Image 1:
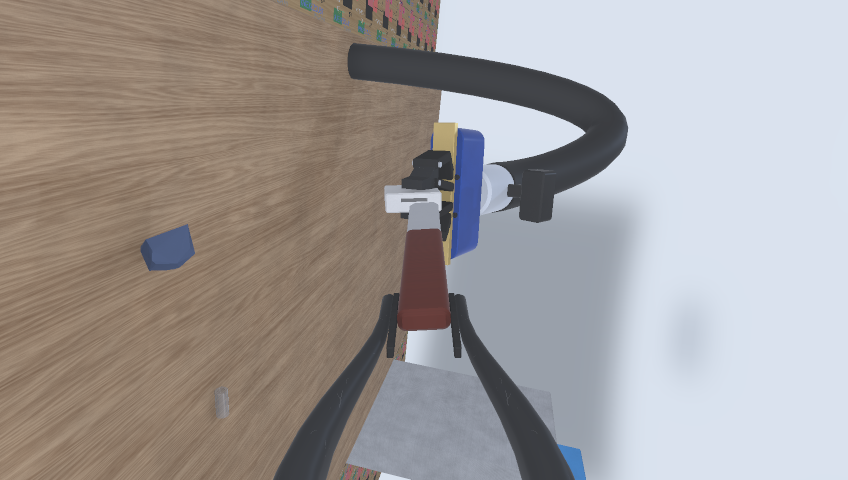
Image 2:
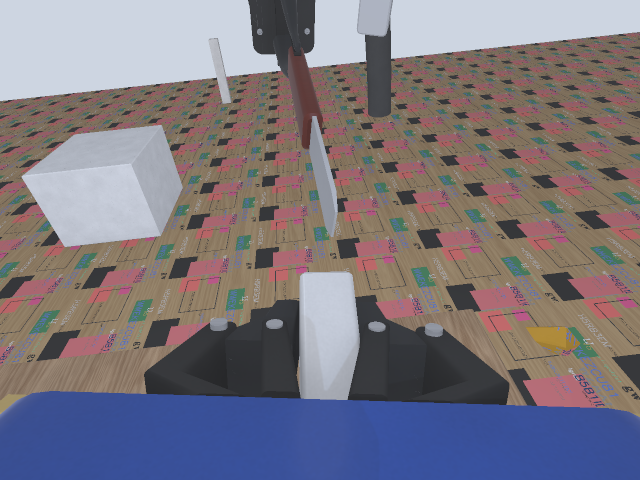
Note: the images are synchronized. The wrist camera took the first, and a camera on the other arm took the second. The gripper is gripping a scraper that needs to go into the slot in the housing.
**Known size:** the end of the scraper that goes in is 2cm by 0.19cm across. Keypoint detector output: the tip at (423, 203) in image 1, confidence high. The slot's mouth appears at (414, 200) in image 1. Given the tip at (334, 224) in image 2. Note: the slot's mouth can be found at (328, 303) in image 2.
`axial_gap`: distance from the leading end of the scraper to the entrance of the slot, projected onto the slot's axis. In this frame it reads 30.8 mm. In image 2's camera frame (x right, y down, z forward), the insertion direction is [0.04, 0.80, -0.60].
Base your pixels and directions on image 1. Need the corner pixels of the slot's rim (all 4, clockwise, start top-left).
(401, 198), (427, 197), (427, 201), (401, 202)
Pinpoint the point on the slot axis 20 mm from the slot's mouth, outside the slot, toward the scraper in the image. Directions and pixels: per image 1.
(416, 205)
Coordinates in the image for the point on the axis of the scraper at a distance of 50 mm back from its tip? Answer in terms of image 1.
(423, 227)
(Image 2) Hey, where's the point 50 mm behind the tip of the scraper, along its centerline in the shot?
(316, 150)
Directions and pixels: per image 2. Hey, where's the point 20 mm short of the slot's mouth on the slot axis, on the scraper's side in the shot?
(325, 254)
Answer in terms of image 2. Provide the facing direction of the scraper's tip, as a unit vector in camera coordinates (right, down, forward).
[0.14, 0.73, -0.67]
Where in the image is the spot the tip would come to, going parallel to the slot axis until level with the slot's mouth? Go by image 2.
(340, 297)
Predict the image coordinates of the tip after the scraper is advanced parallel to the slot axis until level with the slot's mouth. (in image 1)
(419, 195)
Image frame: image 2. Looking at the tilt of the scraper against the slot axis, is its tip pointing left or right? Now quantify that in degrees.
Right, 6°
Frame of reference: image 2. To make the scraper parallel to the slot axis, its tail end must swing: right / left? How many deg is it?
Right, 6°
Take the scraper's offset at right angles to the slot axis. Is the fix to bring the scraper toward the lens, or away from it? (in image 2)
Away from the lens, 3.9 mm.
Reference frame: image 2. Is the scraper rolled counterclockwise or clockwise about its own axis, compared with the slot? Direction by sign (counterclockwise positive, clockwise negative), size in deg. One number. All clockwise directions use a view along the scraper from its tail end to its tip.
+3
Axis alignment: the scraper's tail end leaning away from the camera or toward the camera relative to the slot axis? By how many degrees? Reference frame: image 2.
Away, 6°
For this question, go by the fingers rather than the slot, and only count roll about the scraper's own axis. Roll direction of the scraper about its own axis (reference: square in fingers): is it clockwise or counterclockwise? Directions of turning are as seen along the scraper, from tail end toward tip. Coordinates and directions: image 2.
Counterclockwise
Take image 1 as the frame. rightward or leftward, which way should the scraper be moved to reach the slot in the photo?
leftward
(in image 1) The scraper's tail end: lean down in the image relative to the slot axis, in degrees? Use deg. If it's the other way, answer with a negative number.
+5
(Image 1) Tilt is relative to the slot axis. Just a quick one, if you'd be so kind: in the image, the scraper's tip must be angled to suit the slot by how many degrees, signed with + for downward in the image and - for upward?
+5°
